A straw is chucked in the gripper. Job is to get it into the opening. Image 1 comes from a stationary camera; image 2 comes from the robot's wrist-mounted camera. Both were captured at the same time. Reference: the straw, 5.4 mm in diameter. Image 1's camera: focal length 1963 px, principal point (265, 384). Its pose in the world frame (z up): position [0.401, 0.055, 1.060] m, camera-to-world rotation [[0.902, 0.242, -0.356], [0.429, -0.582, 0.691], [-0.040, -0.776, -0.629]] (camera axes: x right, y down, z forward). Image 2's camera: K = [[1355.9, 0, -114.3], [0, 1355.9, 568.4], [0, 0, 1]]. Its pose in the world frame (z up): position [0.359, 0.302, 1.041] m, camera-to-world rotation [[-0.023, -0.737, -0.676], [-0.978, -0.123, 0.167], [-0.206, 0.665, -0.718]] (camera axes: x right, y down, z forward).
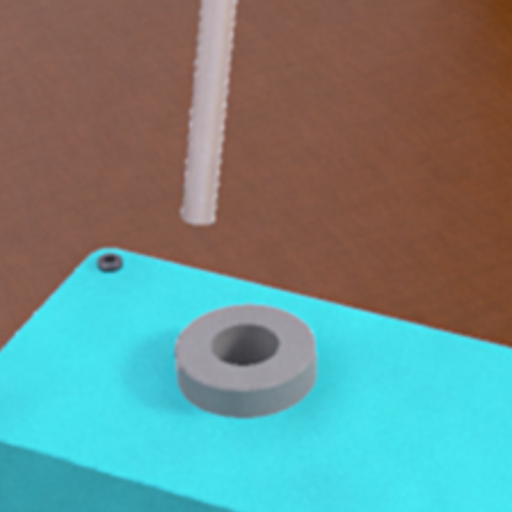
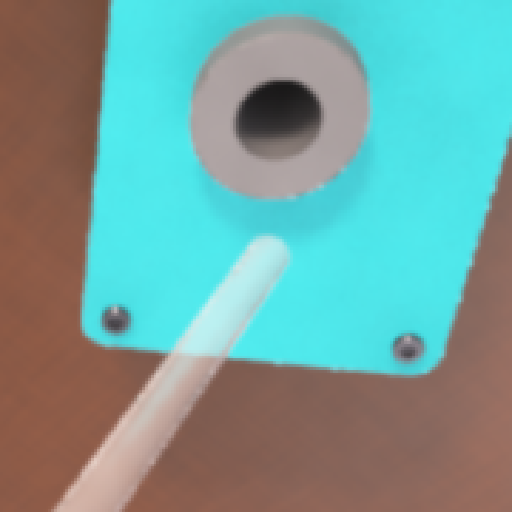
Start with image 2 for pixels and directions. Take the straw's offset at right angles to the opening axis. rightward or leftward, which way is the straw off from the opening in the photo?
leftward
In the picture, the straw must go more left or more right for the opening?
More right
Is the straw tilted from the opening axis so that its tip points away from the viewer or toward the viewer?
away
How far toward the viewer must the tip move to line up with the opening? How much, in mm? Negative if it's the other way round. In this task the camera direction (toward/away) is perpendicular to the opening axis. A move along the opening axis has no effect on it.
7.3
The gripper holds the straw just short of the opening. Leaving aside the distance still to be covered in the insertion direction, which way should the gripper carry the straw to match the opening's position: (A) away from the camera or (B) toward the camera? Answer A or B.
B
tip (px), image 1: (197, 219)
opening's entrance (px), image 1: (245, 344)
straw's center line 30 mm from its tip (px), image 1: (215, 40)
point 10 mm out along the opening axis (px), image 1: (242, 297)
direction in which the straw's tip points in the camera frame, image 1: [-0.10, 0.91, 0.40]
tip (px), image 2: (268, 255)
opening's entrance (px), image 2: (278, 120)
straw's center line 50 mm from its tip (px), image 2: (120, 464)
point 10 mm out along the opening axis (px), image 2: (278, 153)
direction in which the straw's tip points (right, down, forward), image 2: [0.49, -0.59, 0.64]
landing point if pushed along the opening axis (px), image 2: (269, 170)
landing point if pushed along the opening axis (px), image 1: (206, 334)
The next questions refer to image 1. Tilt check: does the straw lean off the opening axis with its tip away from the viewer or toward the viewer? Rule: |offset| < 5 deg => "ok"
toward
